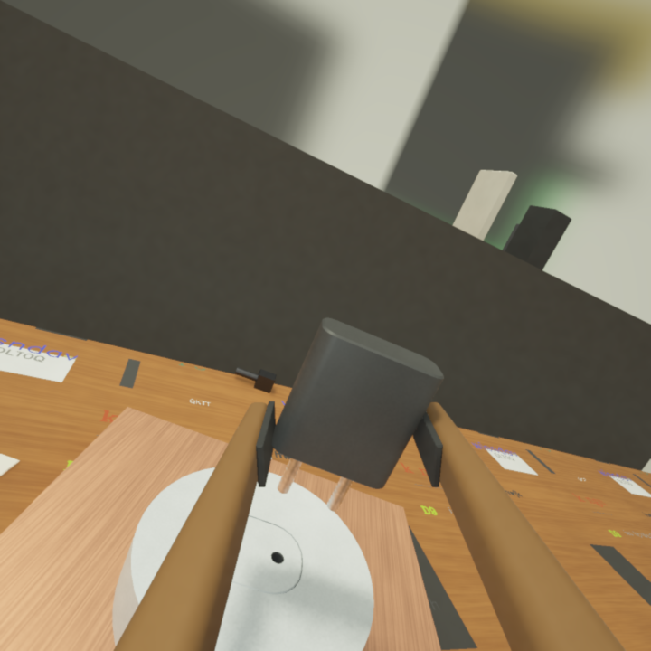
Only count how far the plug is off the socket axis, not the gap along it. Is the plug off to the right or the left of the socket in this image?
The right
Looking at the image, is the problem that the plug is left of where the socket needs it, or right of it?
It's right of it.
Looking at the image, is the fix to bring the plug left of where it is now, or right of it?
The fix is to bring it left.
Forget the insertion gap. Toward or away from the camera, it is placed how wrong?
Too much toward the camera
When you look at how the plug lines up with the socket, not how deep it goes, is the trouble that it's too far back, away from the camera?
No
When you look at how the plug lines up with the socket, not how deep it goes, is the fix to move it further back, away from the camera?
Yes
